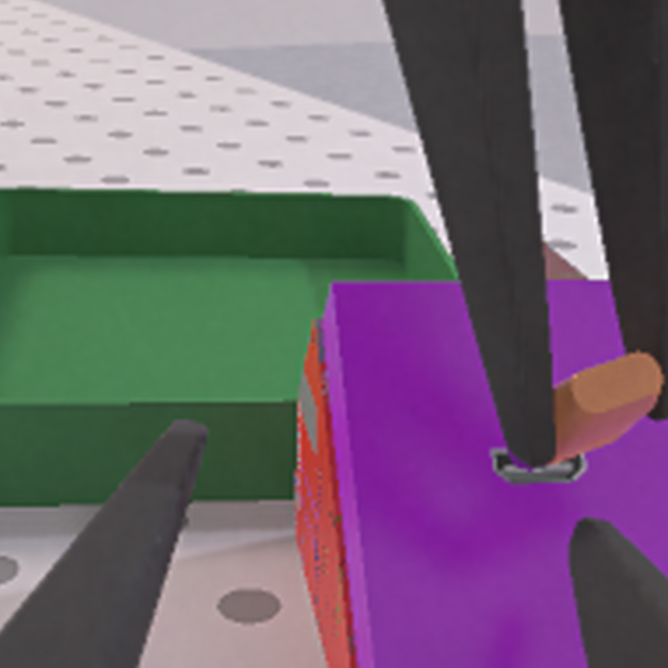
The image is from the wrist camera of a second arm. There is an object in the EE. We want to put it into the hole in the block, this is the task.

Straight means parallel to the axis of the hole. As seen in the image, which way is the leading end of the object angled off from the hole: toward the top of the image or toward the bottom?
top
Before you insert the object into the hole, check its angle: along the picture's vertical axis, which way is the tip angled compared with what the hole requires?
Up
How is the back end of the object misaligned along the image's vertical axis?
Tilted down
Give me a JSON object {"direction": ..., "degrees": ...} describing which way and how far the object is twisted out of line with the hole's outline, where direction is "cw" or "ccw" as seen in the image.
{"direction": "ccw", "degrees": 18}
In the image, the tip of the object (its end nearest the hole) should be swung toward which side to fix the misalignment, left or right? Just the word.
right
